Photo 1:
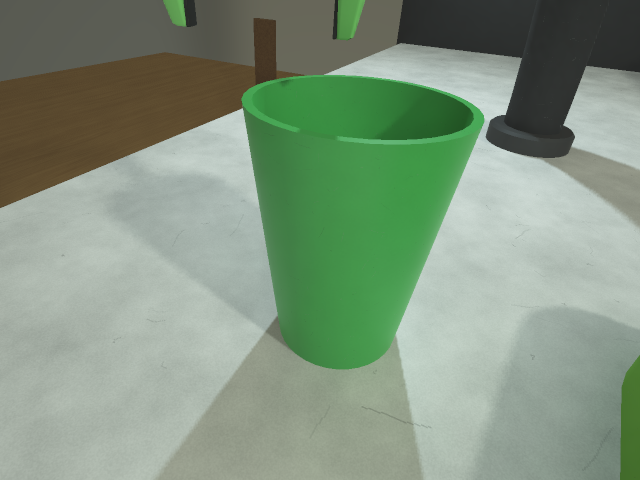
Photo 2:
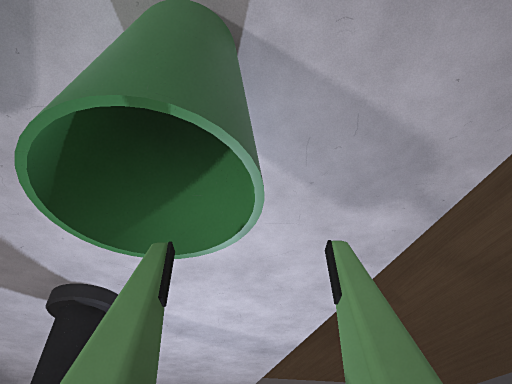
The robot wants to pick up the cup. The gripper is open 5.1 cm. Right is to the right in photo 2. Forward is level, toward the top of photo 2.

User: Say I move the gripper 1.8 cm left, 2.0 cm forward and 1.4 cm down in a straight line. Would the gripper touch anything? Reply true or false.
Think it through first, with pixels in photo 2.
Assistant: Path of the gripper's tip: (250, 245) to (191, 174)
Height above the table: 13.3 cm to 11.9 cm
Nothing is in the way.
Answer: false
